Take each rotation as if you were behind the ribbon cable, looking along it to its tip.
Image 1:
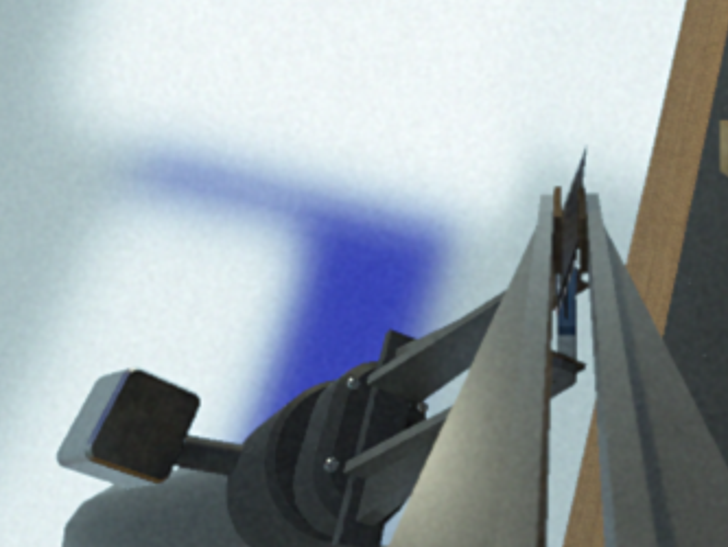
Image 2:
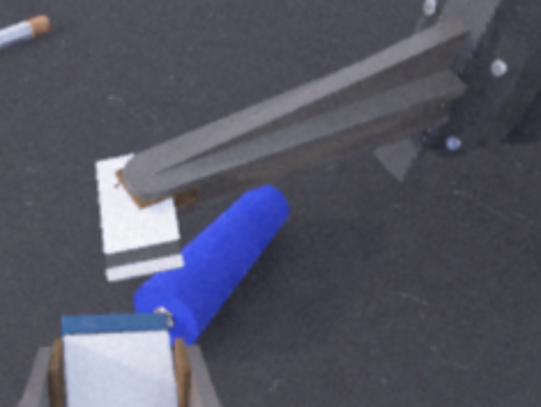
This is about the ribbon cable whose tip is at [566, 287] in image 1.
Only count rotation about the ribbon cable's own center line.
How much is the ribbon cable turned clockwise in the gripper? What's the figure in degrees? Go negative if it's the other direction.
16
